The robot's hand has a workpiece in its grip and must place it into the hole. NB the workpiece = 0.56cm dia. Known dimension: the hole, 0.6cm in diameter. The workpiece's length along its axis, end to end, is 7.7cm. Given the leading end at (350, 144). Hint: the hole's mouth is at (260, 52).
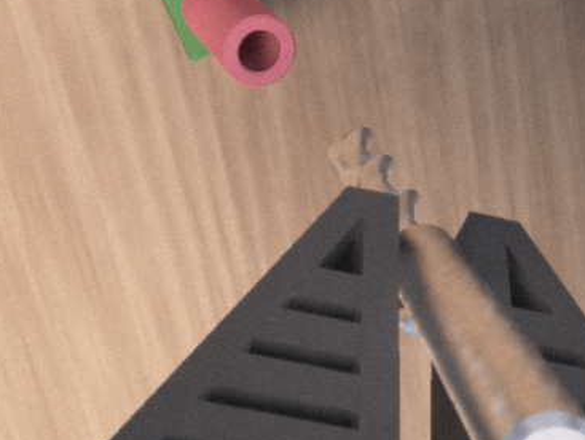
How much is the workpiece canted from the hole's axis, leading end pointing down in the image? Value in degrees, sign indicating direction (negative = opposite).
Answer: +10
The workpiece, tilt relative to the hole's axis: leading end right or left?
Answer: right
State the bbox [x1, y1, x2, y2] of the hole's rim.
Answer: [239, 30, 281, 72]
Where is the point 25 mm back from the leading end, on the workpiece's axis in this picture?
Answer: (385, 201)
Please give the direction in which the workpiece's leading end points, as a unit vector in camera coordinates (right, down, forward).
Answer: [-0.06, -0.20, 0.98]
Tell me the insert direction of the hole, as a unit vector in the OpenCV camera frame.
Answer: [-0.29, -0.35, 0.89]
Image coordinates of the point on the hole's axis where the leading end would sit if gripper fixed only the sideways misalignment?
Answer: (351, 144)
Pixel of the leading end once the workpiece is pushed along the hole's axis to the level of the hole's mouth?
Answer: (259, 52)
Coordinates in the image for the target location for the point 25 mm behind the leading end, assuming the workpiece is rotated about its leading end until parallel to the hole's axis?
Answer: (445, 241)
